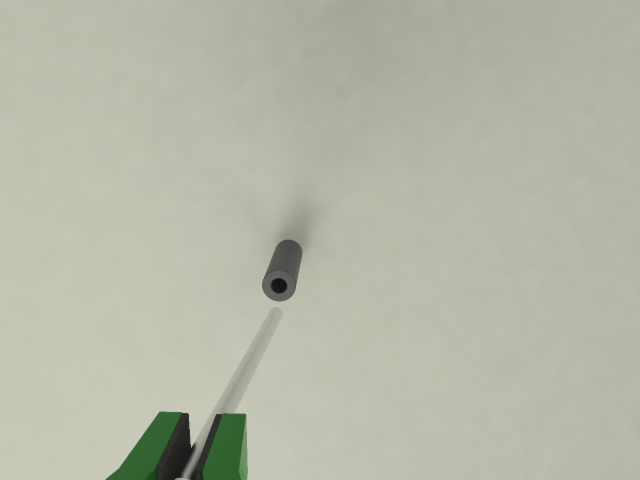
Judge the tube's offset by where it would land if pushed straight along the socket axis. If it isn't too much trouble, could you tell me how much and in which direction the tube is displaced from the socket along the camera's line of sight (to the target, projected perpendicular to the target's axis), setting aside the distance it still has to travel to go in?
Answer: 1.2 mm away from the camera
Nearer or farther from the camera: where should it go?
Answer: nearer
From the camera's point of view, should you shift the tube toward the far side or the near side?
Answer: The near side
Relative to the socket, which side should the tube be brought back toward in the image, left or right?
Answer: Left
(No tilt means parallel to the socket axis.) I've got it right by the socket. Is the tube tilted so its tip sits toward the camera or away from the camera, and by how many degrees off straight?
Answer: Tip toward the camera, 1.9°
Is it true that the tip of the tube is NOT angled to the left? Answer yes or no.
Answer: yes
